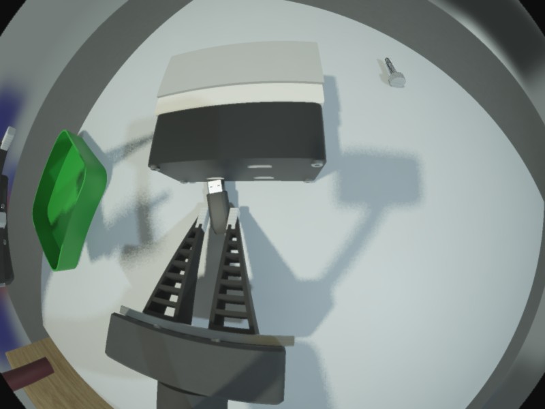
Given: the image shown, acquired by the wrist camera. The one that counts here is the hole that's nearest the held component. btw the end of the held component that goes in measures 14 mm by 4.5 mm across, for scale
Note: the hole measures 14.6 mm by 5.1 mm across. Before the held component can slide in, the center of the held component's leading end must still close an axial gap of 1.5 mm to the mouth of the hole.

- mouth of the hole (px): (214, 178)
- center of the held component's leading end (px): (215, 180)
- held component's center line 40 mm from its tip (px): (223, 232)
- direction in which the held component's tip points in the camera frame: [-0.15, -0.99, -0.02]
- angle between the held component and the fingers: 40.2°
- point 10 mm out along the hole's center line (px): (213, 191)
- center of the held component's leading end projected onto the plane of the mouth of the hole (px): (215, 179)
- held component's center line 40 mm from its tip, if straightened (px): (212, 233)
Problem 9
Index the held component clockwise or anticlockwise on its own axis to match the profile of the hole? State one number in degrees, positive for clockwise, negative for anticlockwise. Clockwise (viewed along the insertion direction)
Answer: 0.6
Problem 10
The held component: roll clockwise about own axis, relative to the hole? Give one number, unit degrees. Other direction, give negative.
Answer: -0.6
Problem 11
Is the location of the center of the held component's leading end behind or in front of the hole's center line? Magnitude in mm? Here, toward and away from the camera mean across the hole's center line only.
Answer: Unclear from this view: somewhere between 8 mm in front and 6 mm behind. A closer look or another angle would help.
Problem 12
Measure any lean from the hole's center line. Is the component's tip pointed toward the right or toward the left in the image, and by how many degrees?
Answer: Toward the left, 11.5°
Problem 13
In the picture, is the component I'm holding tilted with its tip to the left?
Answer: Yes
